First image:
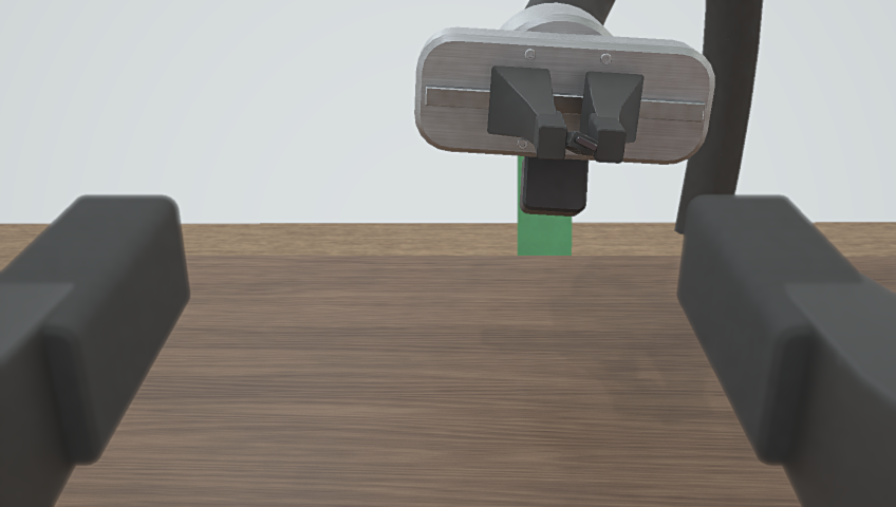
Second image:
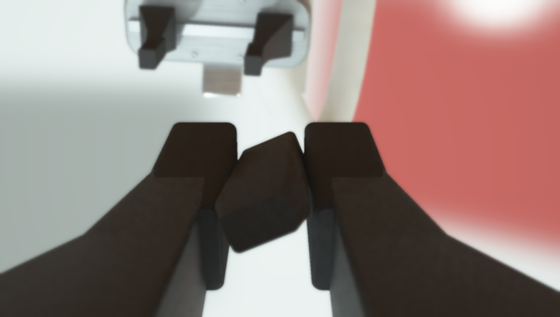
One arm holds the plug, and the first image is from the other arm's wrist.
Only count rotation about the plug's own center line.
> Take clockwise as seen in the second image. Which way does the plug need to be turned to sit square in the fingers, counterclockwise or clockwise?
Clockwise
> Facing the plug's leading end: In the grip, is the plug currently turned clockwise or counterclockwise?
Clockwise
